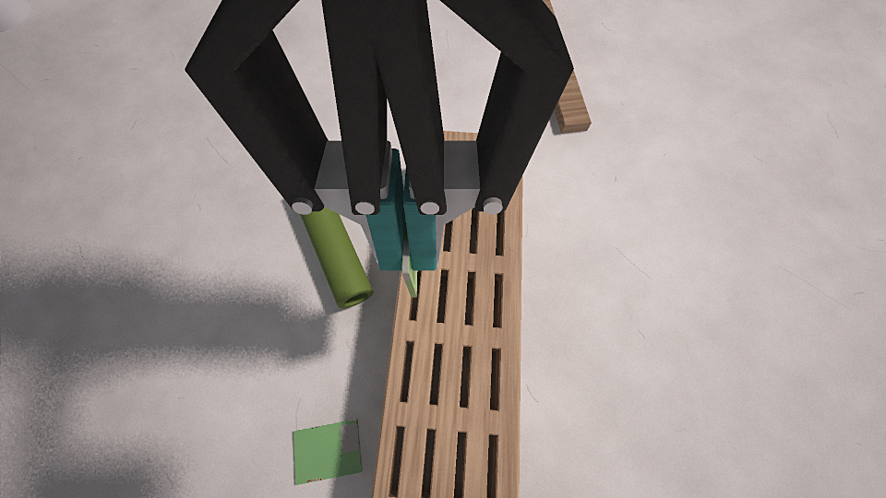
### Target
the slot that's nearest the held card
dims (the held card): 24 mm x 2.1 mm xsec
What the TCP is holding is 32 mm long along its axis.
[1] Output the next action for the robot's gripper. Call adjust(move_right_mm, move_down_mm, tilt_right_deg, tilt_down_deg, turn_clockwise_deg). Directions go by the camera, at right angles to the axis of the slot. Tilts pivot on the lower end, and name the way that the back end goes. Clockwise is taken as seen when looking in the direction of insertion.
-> adjust(-2.4, 1.6, 0, 0, 5)
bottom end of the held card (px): [414, 266]
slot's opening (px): [415, 293]
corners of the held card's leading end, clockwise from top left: [412, 236], [418, 236], [416, 297], [411, 297]
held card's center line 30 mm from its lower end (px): [407, 236]
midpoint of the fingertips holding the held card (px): [409, 244]
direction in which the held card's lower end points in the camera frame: [0.01, 0.34, 0.94]
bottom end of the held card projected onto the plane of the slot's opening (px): [420, 289]
